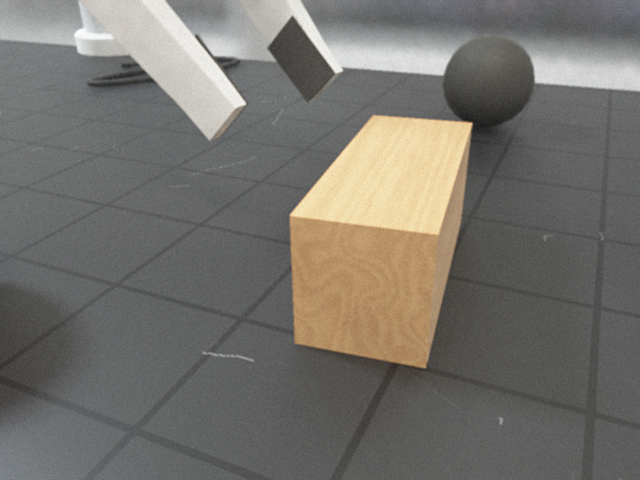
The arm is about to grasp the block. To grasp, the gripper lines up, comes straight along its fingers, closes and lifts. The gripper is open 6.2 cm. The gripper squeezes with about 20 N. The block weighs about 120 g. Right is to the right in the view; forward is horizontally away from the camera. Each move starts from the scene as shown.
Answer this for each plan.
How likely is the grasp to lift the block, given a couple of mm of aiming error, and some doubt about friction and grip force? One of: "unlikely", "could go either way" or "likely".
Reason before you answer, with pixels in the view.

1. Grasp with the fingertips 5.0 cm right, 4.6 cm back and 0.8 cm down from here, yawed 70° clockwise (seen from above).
Open fingertips: (328, 149) and (492, 160)
Their height above the table: 4.0 cm
Way in: clear.
The fingers overlap it by 1.9 cm from their tips.
Width at the pads: 4.2 cm
Once gripped, the pads press on it head-on.
Weight: about 120 g
Center of mass: (394, 219)
The pads can hold that.
Answer: likely

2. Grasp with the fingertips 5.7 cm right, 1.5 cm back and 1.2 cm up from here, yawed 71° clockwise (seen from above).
Open fingertips: (344, 77) and (496, 84)
Their height above the table: 6.1 cm
Way in: clear.
Between the pads: nothing. They close 1.1 cm short of it.
Answer: unlikely

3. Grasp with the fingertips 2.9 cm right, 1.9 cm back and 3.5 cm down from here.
Open fingertips: (306, 217) and (381, 170)
Their height above the table: 1.4 cm
Way in: clear.
The fingers overlap it by 0.5 cm from their tips.
They only catch its edge, so the first finger pushes it aside.
Answer: unlikely

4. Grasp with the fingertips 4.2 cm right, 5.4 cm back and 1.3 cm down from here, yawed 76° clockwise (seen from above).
Open fingertips: (309, 164) and (472, 183)
Their height above the table: 3.5 cm
Way in: clear.
The fingers overlap it by 2.5 cm from their tips.
Width at the pads: 4.2 cm
Once gripped, the pads press on it head-on.
Weight: about 120 g
Center of mass: (394, 219)
The pads can hold that.
Answer: likely

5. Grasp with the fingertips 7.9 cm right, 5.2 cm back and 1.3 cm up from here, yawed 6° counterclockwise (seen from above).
Open fingertips: (470, 124) and (513, 82)
Their height above the table: 6.2 cm
Way in: clear.
Between the pads: nothing. They close 1.2 cm to the side of it.
Answer: unlikely

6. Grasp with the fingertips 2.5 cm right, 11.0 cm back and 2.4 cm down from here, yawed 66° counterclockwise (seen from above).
Open fingertips: (295, 240) and (415, 335)
Their height above the table: 2.4 cm
Way in: clear.
The fingers overlap it by 2.4 cm from their tips.
They meet a corner or a slope.
That's too steep for friction to hold.
Answer: unlikely
